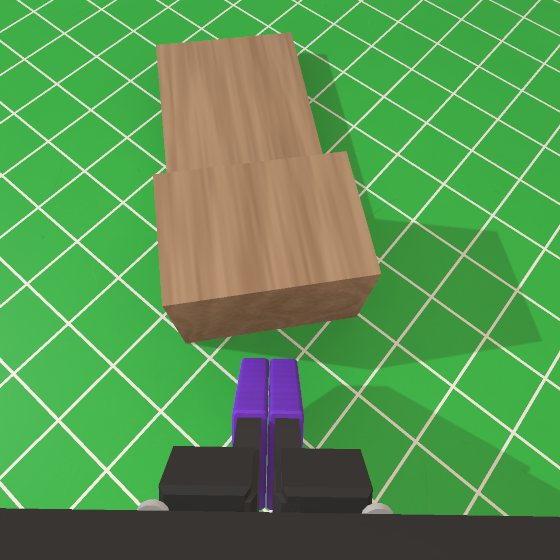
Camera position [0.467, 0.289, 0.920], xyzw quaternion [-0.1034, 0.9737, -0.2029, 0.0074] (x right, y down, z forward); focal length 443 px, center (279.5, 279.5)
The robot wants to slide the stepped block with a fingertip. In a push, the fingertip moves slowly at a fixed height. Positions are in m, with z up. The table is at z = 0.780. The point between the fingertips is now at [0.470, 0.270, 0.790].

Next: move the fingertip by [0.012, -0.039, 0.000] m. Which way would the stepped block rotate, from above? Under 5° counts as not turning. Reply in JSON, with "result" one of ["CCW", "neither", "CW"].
{"result": "neither"}

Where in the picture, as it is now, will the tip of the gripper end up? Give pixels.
[258, 270]

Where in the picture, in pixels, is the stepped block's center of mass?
[252, 198]

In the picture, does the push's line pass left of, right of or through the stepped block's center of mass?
Through it

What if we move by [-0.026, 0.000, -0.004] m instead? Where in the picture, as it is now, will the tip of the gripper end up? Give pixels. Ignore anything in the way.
[356, 418]
